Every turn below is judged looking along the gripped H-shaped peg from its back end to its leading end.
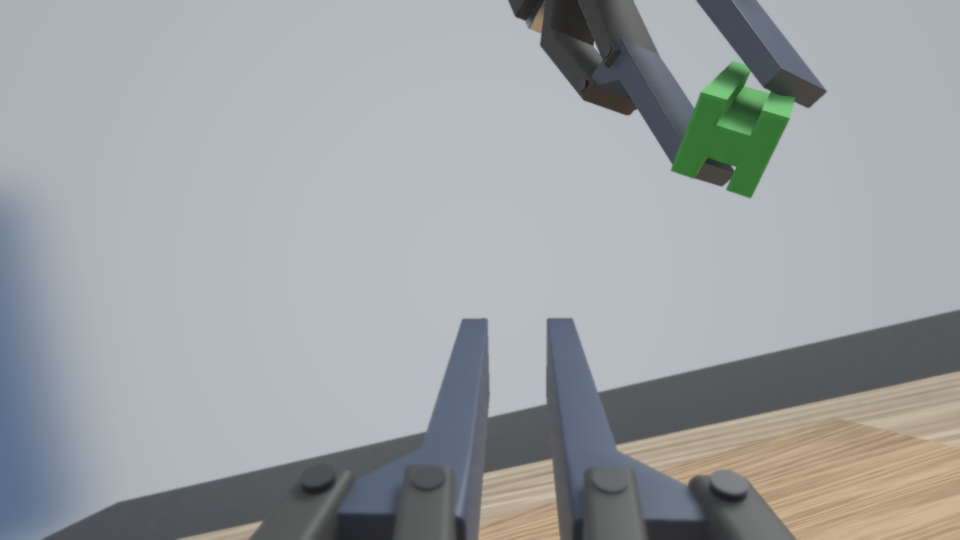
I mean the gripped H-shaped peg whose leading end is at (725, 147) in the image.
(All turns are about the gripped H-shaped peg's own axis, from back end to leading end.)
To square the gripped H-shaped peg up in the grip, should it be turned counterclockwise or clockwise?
Counterclockwise
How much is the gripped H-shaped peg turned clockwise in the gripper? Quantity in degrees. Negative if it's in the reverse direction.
+23
